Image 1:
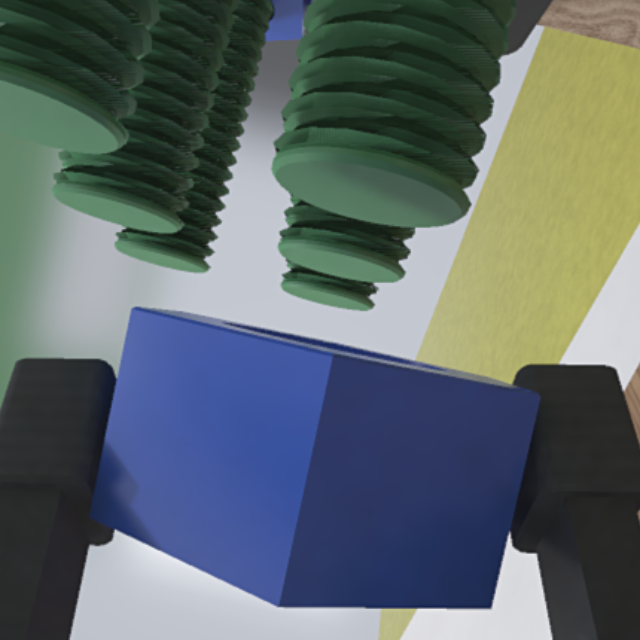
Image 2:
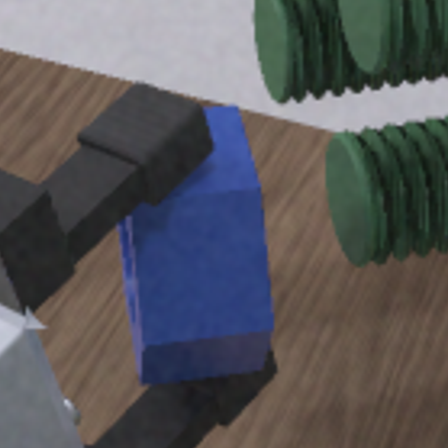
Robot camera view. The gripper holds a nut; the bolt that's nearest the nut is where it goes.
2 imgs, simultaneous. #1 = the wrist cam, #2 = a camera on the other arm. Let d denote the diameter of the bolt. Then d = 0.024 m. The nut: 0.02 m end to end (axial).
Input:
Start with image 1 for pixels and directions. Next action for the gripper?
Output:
Swing the nut's rear end 6° nearer to the camera, pivoting on its leading end. Move the nut 5.2 mm further from the camera. Then slide it straight on.
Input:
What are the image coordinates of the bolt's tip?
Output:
(367, 197)
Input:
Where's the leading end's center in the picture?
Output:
(334, 346)
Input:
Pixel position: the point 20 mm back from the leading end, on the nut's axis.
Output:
(295, 527)
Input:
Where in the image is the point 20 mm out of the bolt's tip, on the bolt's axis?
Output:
(327, 366)
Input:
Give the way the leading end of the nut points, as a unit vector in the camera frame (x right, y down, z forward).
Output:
[0.21, -0.98, -0.05]
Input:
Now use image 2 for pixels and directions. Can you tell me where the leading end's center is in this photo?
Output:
(250, 238)
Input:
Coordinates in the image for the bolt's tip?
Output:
(344, 200)
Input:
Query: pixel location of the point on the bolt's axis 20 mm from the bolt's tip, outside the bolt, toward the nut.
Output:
(230, 220)
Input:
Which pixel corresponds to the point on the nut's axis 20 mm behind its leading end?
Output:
(129, 252)
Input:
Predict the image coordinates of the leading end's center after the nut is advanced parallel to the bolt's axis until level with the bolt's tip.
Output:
(354, 220)
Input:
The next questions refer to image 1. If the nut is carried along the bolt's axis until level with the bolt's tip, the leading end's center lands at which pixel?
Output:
(372, 184)
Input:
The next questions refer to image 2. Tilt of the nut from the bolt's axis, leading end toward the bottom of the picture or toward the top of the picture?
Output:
Down
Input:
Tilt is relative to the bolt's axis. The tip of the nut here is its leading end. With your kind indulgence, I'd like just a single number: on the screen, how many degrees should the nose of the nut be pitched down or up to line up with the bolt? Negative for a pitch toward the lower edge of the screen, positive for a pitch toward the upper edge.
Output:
+3°
